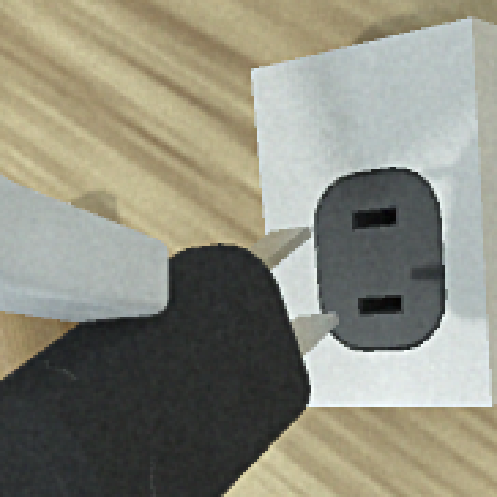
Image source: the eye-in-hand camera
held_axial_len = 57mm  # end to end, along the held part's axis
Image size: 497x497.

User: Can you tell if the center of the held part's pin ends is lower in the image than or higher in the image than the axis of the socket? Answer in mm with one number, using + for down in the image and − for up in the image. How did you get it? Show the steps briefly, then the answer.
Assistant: Tip at (306, 276), socket at (377, 262)
Gap along the axis ≈ 17.2 mm
Pushed straight in, it lands at (367, 268)
Its miss has a component of 4.9 px down in the image
Scale that way ≈ 6.81 px/mm
Offset = 4.9 / 6.81 = 0.7 mm
Answer: 0.7
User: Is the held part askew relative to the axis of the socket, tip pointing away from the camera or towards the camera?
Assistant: towards
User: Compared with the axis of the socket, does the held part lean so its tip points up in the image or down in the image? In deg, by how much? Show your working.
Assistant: Tip at (306, 276)
50 mm back along its center line: (75, 477)
If it were straight, that would be at (38, 310)
The difference has a component of 173.1 px down in the image
At about 9.76 px/mm, that's 173.1 / 9.76 = 17.7 mm
Its back end leans asin(17.7 / 50) = 21° that way, so its tip points up in the image
Answer: up, 21°
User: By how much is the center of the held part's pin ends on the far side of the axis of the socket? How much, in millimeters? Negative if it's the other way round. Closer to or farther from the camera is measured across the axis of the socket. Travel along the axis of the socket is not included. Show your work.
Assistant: Tip at (306, 276), socket at (377, 262)
Gap along the axis ≈ 17.2 mm
Pushed straight in, it lands at (367, 268)
Its miss has a component of 10.3 px away from the camera
Scale that way ≈ 5.96 px/mm
Offset = 10.3 / 5.96 = 1.7 mm
Answer: 1.7
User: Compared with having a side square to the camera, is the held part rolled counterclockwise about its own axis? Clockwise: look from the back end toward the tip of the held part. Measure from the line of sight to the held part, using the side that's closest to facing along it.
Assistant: no
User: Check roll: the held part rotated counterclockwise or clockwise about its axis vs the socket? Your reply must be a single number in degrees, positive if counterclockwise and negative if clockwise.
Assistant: 2
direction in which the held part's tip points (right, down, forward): [0.54, -0.54, 0.64]
